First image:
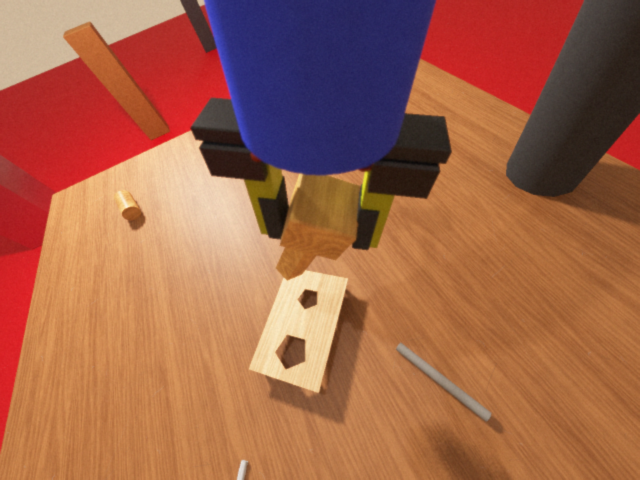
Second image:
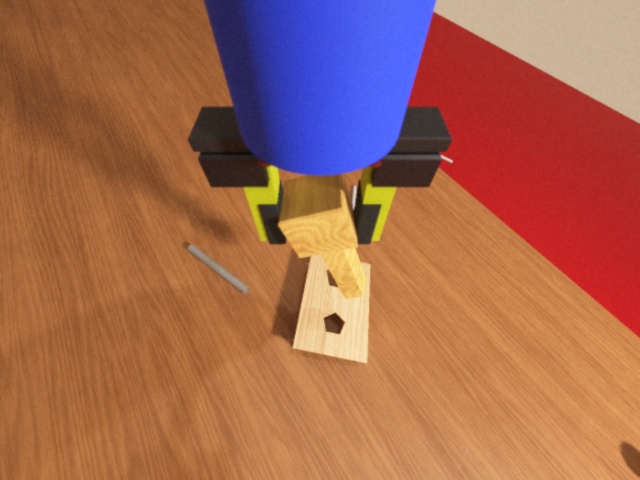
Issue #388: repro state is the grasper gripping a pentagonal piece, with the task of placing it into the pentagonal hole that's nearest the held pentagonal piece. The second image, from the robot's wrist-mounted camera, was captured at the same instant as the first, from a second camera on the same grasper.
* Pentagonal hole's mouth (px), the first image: (308, 298)
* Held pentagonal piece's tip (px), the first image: (289, 267)
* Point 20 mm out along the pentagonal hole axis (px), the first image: (303, 291)
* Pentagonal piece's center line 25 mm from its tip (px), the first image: (296, 255)
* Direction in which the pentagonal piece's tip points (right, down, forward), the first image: [-0.29, 0.41, 0.86]
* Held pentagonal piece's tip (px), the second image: (353, 286)
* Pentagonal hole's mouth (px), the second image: (333, 323)
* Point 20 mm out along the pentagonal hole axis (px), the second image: (339, 316)
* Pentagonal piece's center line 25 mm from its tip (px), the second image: (345, 269)
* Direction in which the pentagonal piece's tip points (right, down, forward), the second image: [0.30, 0.60, 0.74]
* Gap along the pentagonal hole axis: 76.5 mm
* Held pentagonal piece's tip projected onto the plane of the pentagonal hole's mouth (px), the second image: (330, 320)
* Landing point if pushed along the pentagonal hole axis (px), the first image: (311, 300)

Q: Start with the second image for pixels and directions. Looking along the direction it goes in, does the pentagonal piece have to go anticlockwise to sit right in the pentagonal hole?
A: No

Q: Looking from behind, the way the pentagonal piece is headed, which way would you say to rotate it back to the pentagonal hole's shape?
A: Clockwise.

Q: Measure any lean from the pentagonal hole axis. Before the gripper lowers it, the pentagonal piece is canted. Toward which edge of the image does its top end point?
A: Left

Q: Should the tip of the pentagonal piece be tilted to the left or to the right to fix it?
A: The tip should be tilted to the left.

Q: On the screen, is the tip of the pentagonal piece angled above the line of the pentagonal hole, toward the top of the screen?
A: No

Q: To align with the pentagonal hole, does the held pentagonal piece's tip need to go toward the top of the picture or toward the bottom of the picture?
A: Down

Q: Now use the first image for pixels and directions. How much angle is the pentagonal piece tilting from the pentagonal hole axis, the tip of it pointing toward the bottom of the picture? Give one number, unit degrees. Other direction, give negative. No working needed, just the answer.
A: -7

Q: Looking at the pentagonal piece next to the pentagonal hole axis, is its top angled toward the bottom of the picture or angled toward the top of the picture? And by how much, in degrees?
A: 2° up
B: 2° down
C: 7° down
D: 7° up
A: C

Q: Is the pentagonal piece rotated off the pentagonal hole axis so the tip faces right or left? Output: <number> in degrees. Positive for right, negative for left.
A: -28
